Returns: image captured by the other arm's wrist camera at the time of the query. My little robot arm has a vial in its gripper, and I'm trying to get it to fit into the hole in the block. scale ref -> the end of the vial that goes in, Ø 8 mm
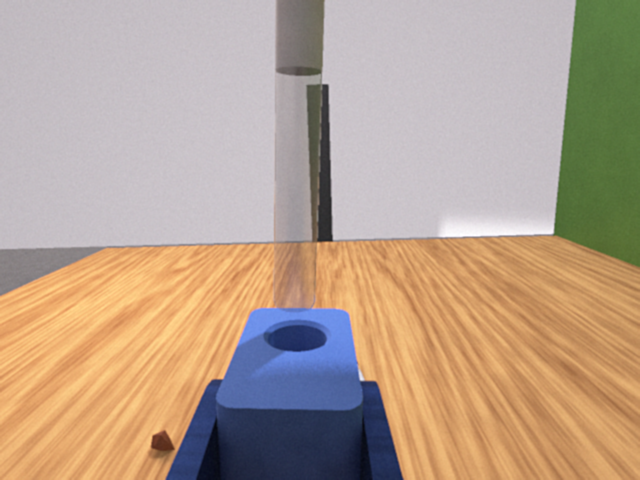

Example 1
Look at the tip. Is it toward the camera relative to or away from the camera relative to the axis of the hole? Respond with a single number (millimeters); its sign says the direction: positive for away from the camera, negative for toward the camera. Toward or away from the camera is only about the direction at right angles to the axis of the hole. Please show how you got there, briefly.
Tip at (294, 304), hole at (297, 334)
Gap along the axis ≈ 5.2 mm
Pushed straight in, it lands at (294, 329)
Its miss has a component of 4.6 px away from the camera
Scale that way ≈ 2.42 px/mm
Offset = 4.6 / 2.42 = 1.9 mm
Answer: +1.9
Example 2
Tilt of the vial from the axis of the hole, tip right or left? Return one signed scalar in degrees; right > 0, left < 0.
-1
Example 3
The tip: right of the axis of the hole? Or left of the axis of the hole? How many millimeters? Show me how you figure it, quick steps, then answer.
Tip at (294, 304), hole at (297, 334)
Gap along the axis ≈ 5.2 mm
Pushed straight in, it lands at (294, 329)
Its miss has a component of 2.8 px left
Scale that way ≈ 5.19 px/mm
Offset = 2.8 / 5.19 = 0.5 mm
Answer: left, 0.5 mm
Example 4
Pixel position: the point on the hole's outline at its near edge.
(297, 349)
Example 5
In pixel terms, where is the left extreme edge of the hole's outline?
(267, 334)
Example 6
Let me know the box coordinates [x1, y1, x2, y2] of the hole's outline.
[267, 321, 326, 349]
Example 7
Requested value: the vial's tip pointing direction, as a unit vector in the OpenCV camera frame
[-0.03, 0.98, 0.21]
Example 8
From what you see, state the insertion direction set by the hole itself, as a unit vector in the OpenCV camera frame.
[0.00, 0.97, 0.22]
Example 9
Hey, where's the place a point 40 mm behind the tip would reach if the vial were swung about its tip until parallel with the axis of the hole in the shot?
(292, 84)
